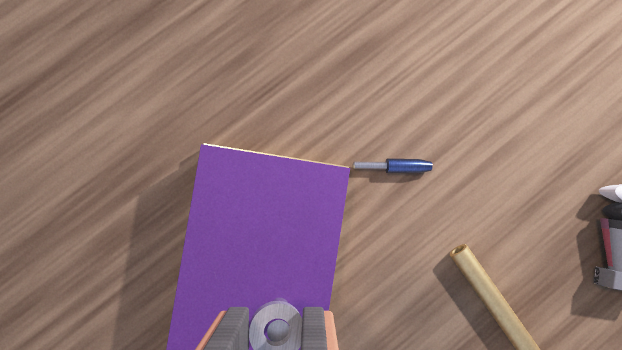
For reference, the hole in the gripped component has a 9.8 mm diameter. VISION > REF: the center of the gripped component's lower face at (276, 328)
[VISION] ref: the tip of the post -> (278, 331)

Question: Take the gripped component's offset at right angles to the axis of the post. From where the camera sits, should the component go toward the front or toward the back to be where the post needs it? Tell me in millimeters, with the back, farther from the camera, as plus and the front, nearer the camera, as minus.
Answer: +1.8 mm
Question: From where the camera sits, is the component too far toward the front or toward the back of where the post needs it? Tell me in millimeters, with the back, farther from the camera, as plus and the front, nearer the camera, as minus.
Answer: -1.8 mm
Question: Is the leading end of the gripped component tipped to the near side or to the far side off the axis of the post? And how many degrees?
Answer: far side, 3°
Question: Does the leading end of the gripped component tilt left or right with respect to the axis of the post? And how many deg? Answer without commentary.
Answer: left, 5°
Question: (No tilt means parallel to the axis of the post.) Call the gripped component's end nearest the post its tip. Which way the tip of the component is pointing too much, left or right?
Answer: It points too much to the left.
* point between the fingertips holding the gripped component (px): (275, 328)
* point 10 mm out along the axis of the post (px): (278, 342)
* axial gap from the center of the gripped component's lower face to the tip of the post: 1.4 mm
